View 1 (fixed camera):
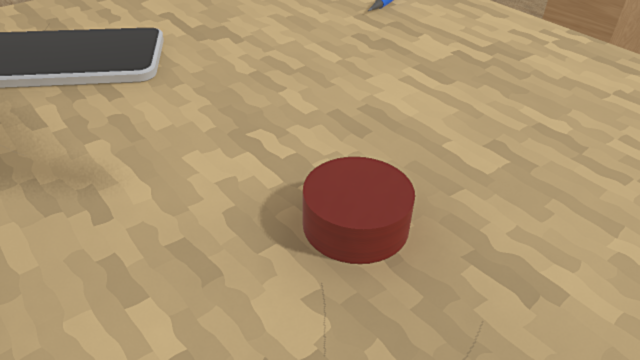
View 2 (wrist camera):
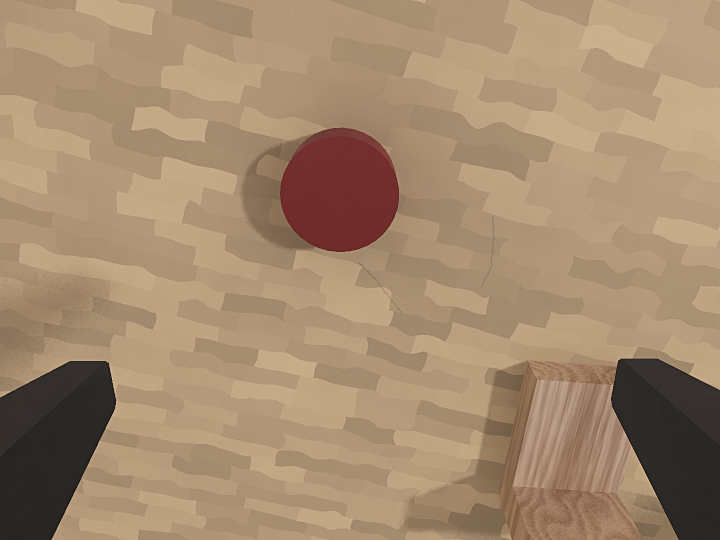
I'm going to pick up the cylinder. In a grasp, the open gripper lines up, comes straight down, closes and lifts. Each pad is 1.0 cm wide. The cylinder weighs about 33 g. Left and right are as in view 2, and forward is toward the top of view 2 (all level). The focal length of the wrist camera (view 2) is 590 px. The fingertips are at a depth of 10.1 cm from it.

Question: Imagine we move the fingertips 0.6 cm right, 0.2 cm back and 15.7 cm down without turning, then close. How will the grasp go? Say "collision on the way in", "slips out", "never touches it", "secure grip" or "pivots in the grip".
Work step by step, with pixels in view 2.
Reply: Open fingertips: (274, 177) and (480, 175)
Their height above the table: 0.8 cm
Way in: clear.
The fingers overlap it by 1.2 cm from their tips.
Width at the pads: 4.7 cm
Once gripped, the pads press on it head-on.
Weight: about 33 g
Center of mass: (340, 189), 0.5 cm horizontally from the middle of where it's gripped
The pads can hold that.
Answer: secure grip

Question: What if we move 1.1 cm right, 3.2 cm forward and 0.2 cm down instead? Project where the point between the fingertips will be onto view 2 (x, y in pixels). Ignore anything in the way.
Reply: (437, 196)

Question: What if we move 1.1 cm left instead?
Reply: (298, 381)

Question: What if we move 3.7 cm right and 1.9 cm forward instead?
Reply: (596, 277)

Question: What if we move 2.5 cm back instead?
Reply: (363, 493)

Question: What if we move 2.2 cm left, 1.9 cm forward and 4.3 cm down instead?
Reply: (263, 201)

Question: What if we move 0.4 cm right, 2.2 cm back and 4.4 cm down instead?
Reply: (377, 360)

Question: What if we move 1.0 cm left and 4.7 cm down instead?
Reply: (322, 273)

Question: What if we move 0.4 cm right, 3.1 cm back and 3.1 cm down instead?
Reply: (378, 419)
